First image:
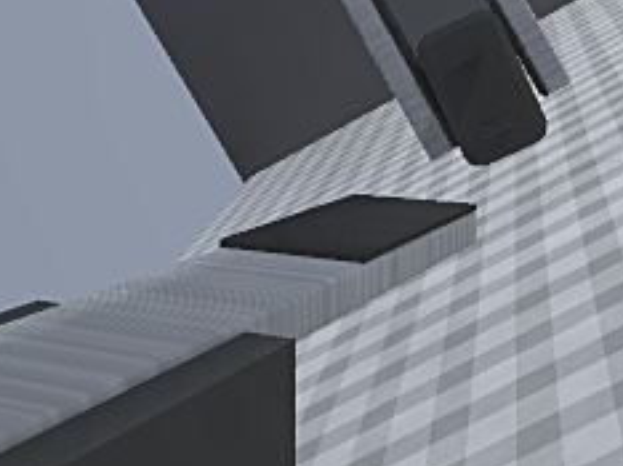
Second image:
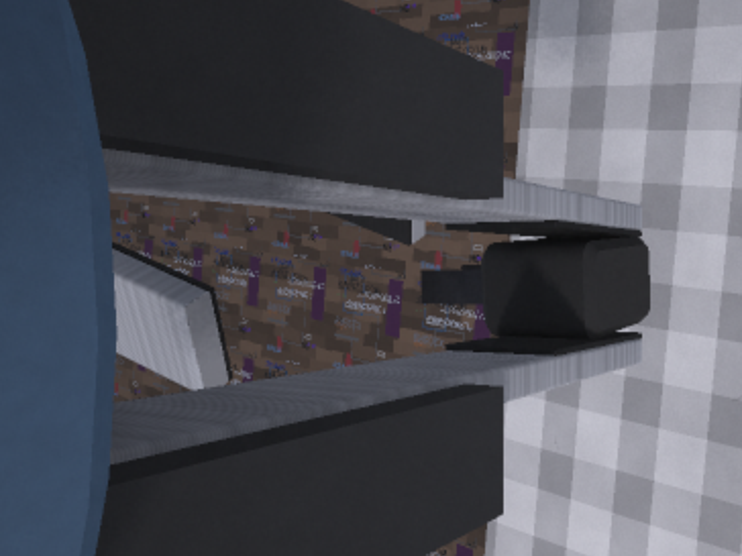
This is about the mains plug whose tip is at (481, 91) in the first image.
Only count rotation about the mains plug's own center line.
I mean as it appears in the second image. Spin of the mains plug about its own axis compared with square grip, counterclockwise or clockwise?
counterclockwise
